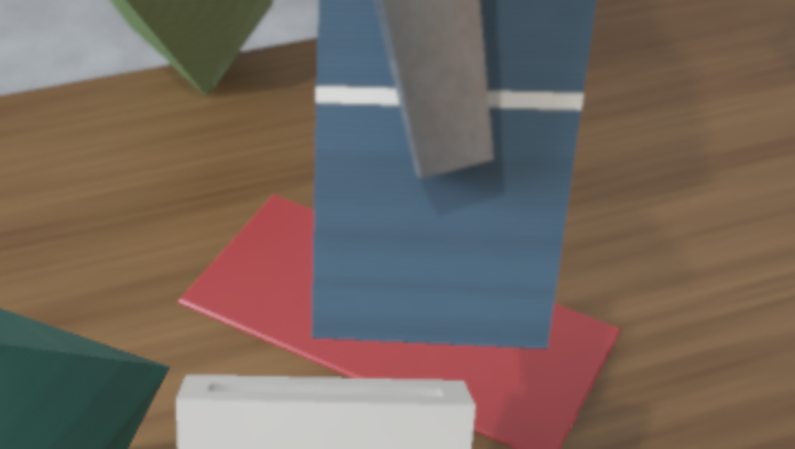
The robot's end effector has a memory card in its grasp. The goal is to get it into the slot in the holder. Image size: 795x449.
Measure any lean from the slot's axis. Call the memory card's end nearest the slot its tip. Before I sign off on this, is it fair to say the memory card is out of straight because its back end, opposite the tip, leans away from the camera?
No

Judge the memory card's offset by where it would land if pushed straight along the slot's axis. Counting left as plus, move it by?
10.4 mm
